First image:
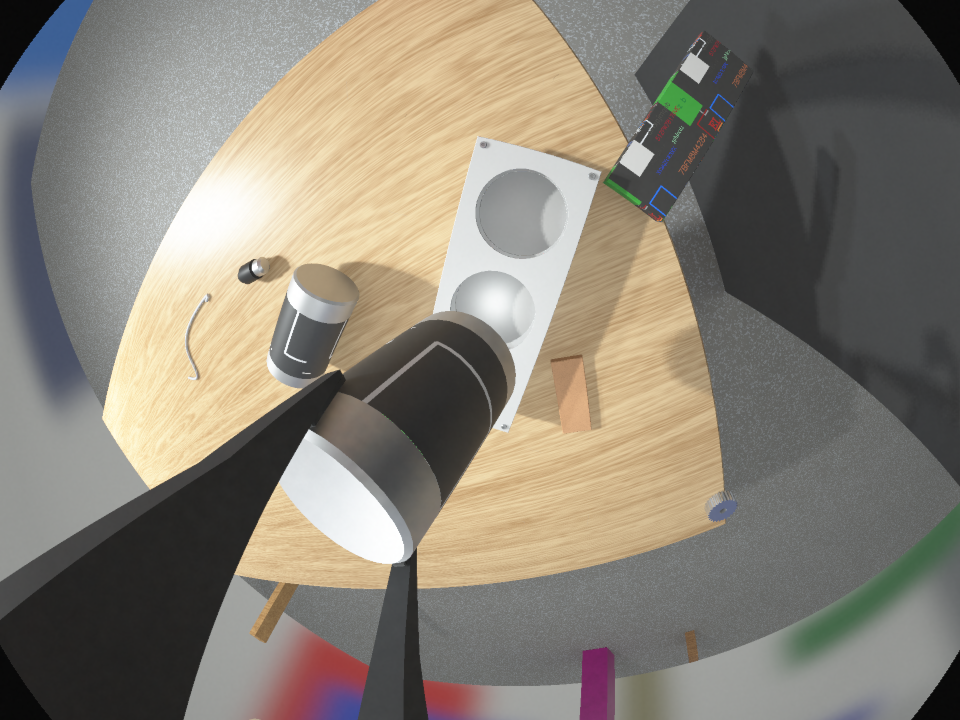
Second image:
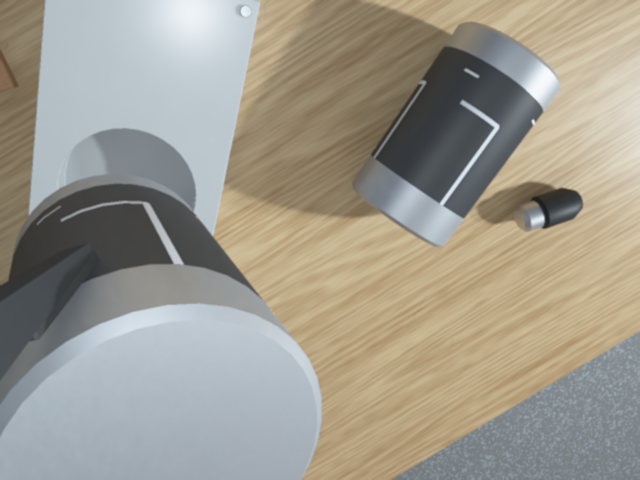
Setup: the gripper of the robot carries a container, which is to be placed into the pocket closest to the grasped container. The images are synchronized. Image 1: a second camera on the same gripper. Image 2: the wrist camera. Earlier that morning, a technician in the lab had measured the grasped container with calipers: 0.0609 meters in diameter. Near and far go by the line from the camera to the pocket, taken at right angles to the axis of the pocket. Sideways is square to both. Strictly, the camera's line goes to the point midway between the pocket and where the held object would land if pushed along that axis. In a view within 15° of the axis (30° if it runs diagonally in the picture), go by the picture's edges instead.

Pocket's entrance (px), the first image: [492, 313]
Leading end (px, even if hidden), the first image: [460, 366]
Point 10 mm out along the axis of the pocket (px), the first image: [490, 317]
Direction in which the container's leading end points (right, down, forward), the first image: [0.37, -0.44, 0.82]
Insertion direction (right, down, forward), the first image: [0.17, -0.44, 0.88]
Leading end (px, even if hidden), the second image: [116, 260]
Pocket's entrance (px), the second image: [128, 194]
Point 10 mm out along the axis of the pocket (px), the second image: [126, 200]
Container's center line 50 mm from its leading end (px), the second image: [135, 330]
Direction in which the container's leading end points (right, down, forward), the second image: [-0.42, -0.33, 0.85]
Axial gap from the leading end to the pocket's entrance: 83.7 mm
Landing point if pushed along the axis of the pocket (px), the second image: [138, 187]
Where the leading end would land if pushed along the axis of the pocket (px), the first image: [485, 316]
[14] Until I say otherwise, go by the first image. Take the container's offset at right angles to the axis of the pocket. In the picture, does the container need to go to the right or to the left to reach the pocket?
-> It needs to go to the right.
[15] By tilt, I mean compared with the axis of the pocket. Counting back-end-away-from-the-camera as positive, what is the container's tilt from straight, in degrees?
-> 7 degrees
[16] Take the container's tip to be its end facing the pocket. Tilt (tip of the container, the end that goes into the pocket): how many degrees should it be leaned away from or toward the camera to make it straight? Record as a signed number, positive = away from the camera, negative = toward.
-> 7°
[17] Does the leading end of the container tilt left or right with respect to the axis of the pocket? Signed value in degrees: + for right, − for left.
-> 11
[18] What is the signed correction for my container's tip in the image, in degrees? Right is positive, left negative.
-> -11°
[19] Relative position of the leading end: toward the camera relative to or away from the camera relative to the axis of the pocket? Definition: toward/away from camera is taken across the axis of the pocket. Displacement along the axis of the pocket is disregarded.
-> Away
